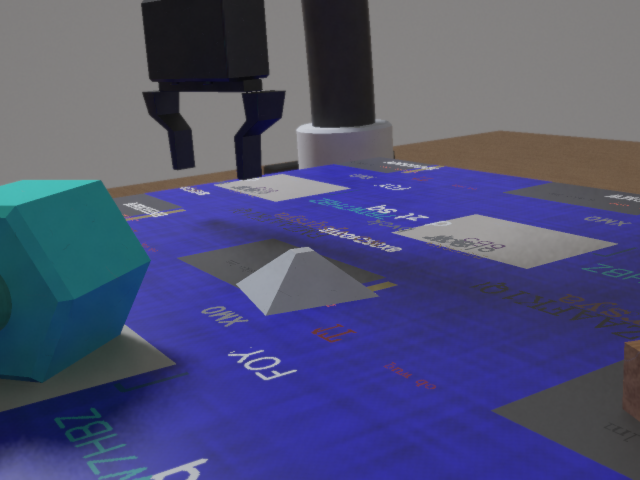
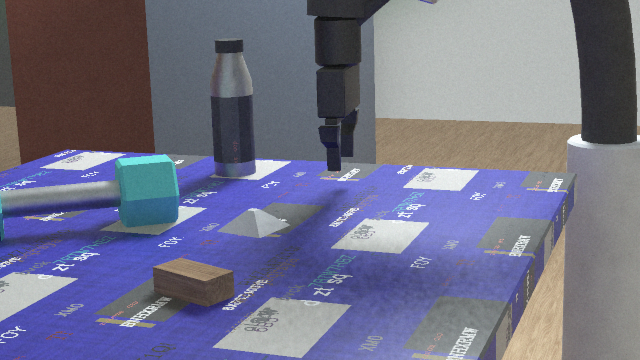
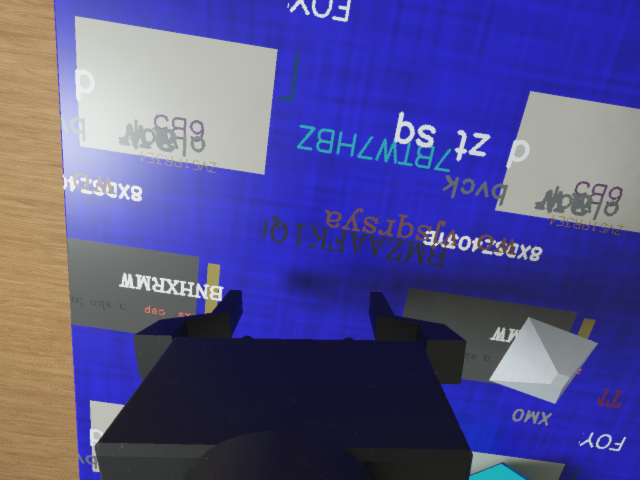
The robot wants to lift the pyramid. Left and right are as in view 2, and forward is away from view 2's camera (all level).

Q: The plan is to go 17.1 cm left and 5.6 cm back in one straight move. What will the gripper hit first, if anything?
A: The dumbbell
